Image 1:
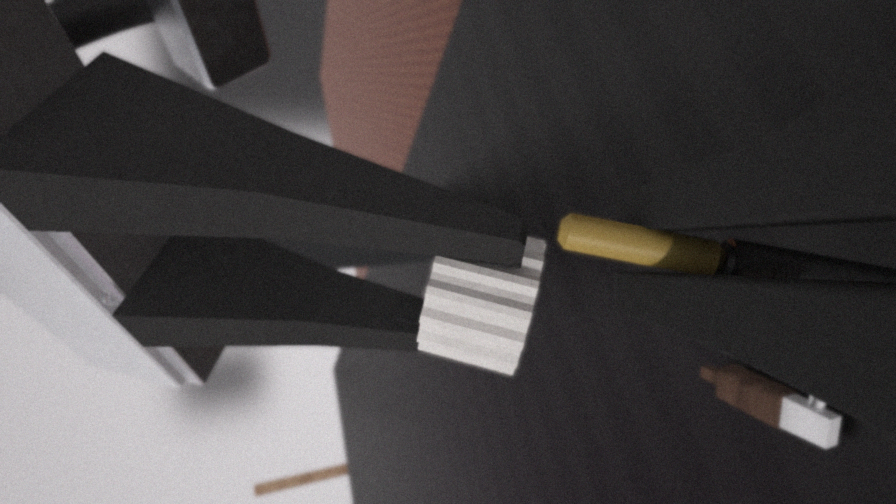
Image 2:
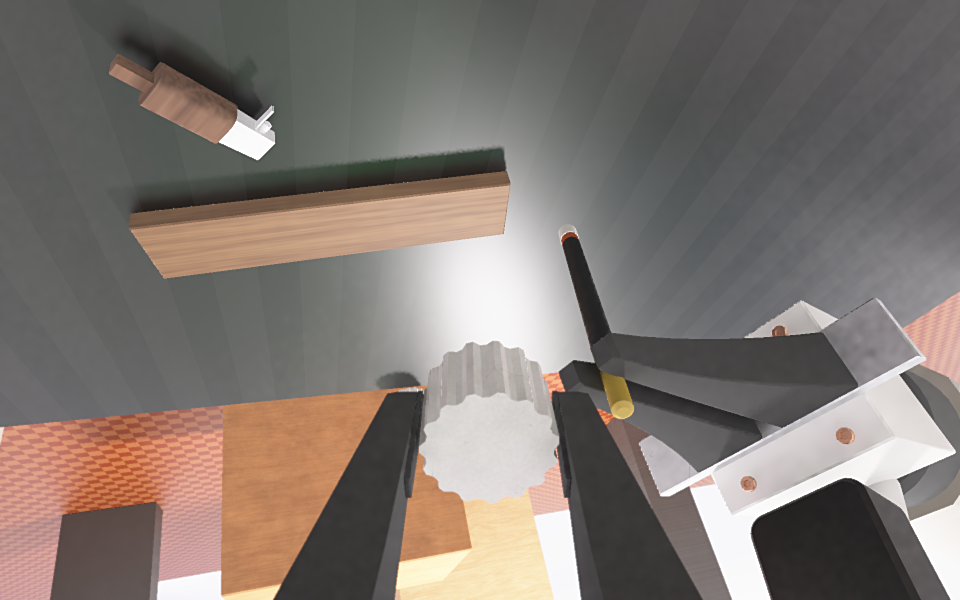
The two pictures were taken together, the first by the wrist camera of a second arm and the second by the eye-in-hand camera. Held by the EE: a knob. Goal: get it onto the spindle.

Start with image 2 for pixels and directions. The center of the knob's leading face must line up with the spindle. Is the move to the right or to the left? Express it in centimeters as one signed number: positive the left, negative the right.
-2.92
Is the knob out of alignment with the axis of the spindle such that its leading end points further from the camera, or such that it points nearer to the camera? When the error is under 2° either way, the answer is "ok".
ok
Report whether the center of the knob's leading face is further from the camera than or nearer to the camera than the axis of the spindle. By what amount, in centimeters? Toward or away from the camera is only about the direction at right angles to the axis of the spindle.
1.13 cm nearer
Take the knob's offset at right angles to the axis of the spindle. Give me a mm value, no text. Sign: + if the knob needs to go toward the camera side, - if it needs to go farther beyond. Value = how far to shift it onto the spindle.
-11.3
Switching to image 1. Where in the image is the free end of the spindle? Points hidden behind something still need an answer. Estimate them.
(559, 229)
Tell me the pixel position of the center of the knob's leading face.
(528, 307)
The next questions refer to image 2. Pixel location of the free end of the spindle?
(623, 412)
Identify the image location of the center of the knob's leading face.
(486, 393)
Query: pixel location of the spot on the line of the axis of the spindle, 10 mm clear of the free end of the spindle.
(633, 443)
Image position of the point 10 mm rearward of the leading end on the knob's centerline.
(488, 422)
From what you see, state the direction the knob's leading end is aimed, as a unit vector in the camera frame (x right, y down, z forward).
[-0.04, -0.45, 0.89]
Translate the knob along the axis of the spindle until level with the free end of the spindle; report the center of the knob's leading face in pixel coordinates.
(486, 391)
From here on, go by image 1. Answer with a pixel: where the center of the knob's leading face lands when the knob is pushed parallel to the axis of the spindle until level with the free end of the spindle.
(532, 308)
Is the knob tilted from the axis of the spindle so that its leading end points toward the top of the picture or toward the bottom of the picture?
Down
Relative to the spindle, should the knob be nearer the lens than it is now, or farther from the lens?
Nearer
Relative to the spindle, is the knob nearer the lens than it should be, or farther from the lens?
Farther
